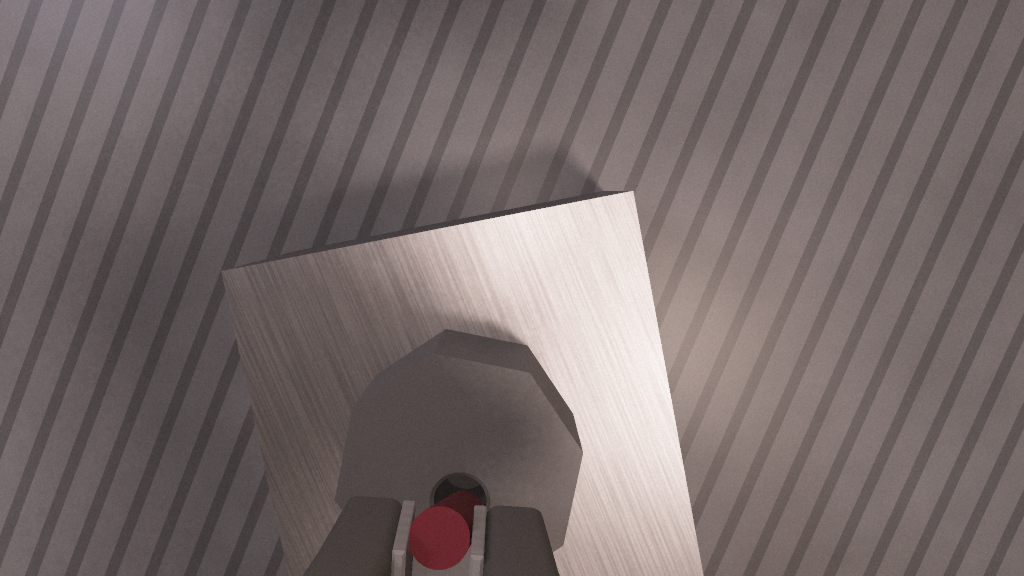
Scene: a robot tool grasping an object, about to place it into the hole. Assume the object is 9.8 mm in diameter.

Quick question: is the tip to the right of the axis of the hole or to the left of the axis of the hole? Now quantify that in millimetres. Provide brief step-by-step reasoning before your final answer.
Tip at (462, 513), hole at (459, 502)
Gap along the axis ≈ 5.3 mm
Pushed straight in, it lands at (464, 505)
Its miss has a component of 4.8 px to the right
Scale that way ≈ 4.3 px/mm
Offset = 4.8 / 4.3 = 1.1 mm
=> right, 1.1 mm
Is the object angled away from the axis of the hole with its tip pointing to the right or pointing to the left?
right
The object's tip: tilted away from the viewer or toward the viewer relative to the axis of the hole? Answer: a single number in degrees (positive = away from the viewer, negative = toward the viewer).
15
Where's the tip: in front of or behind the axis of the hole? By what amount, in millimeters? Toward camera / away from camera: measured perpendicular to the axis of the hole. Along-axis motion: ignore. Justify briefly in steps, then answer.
Tip at (462, 513), hole at (459, 502)
Gap along the axis ≈ 5.3 mm
Pushed straight in, it lands at (464, 505)
Its miss has a component of 2.5 px away from the viewer
Scale that way ≈ 4.19 px/mm
Offset = 2.5 / 4.19 = 0.6 mm
=> behind, 0.6 mm
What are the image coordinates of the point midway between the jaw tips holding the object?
(442, 541)
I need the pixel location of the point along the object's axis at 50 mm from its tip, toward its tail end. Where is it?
(446, 529)
